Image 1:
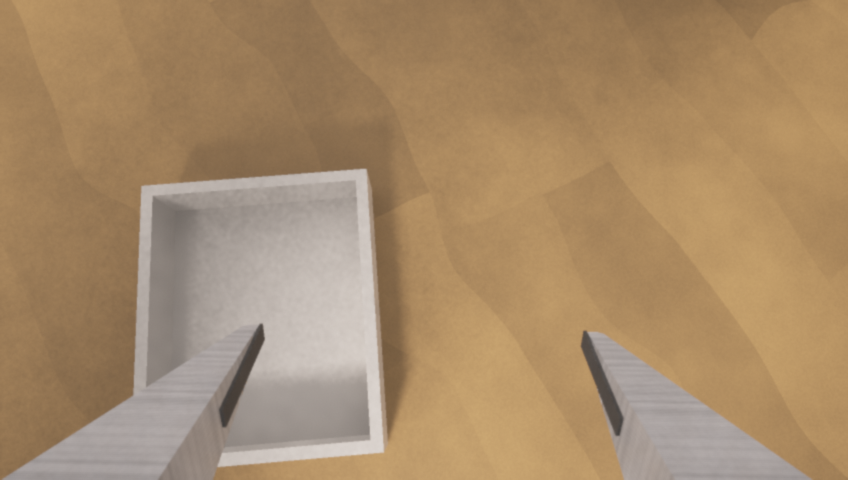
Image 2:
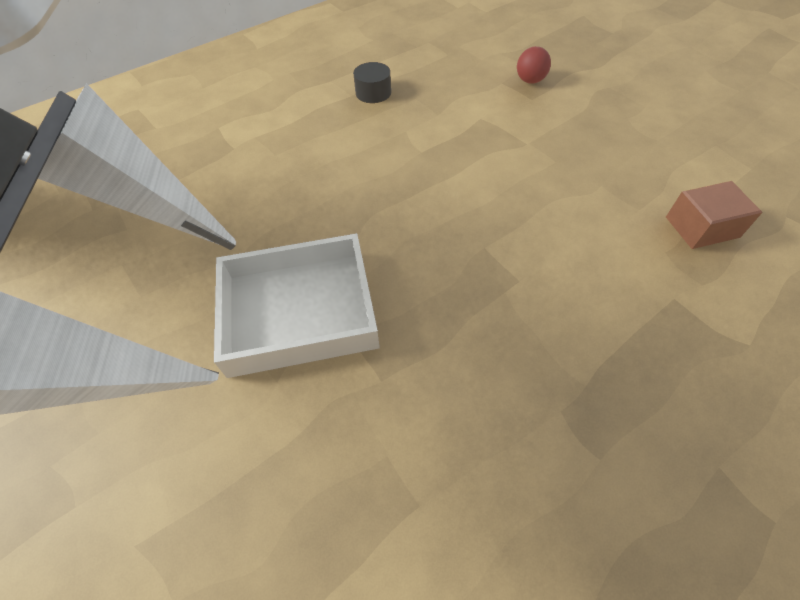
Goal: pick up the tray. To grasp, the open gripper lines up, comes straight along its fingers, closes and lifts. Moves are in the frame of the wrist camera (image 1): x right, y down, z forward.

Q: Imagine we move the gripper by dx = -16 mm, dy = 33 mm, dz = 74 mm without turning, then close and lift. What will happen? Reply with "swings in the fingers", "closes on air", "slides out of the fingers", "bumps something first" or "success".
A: success

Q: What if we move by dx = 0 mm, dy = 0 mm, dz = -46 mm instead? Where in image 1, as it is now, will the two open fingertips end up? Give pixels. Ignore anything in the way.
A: [157, 392] and [687, 404]

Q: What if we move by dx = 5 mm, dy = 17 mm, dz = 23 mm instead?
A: [309, 383] and [575, 388]

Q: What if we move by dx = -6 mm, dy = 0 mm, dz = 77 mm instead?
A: [310, 294] and [500, 298]

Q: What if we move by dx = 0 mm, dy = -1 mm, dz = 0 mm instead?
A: [264, 324] and [581, 331]
